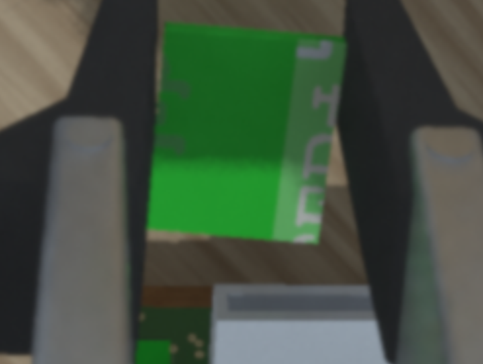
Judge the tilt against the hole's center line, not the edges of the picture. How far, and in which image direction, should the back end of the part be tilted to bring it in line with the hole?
2° to the left

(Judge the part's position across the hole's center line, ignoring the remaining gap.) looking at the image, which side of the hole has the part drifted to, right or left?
left

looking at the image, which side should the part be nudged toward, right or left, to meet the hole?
right

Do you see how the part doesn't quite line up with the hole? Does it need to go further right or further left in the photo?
It needs to go further right.

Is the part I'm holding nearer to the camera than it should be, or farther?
It's nearer than it should be.

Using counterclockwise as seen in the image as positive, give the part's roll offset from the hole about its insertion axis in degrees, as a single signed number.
-3

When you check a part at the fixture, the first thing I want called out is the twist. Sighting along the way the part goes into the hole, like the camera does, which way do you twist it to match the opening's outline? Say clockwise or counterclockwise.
counterclockwise
